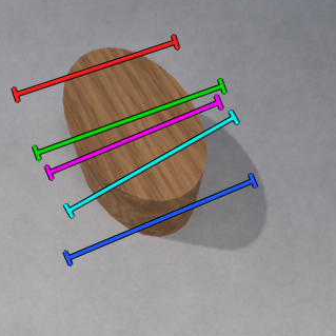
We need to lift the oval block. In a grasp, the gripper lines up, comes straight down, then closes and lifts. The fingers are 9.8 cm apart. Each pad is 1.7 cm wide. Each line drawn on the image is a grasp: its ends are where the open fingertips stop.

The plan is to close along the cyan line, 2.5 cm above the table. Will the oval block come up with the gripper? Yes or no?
Yes
